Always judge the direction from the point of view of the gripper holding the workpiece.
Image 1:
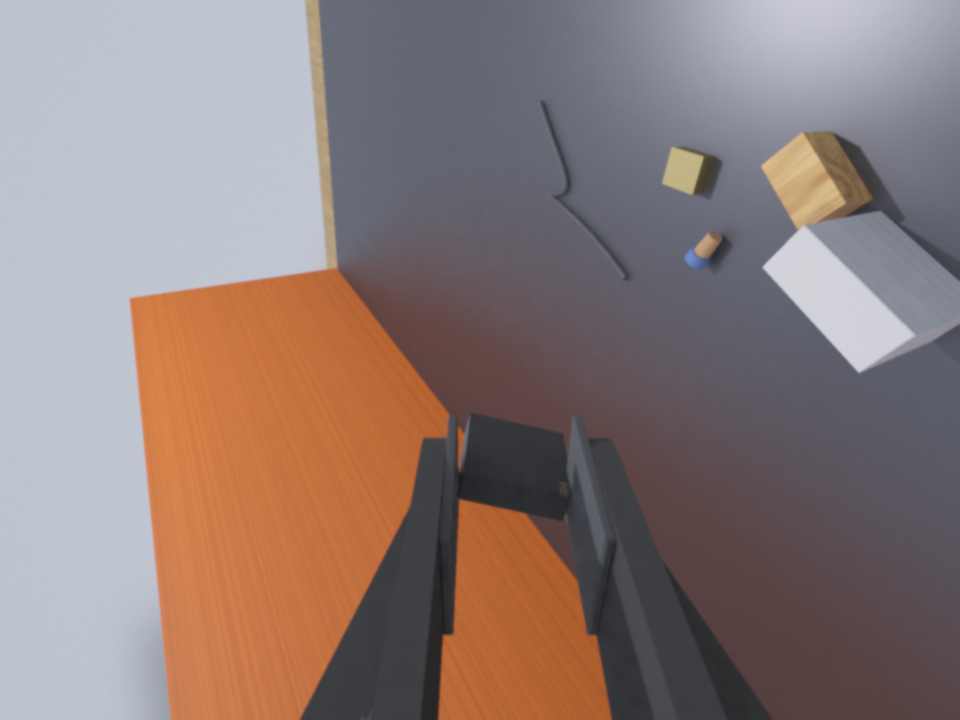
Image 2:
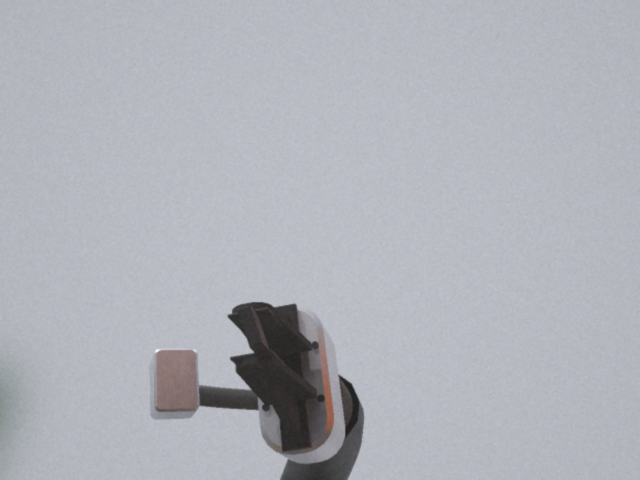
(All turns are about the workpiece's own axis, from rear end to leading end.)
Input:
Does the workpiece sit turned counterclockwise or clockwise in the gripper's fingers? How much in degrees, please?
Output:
Clockwise, 13°
